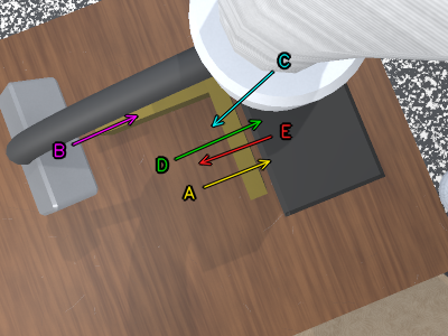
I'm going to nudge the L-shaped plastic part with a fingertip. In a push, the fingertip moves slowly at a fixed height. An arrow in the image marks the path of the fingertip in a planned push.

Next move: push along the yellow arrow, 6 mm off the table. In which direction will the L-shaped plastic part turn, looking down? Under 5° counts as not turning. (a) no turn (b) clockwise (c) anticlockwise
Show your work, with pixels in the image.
The push goes from [204, 187] to [269, 161].
In the image, it goes mostly right.
The center of mass is at [197, 120].
The push's line passes below the center of mass.
Pushing right, below the center of mass, turns it counterclockwise.
Answer: c
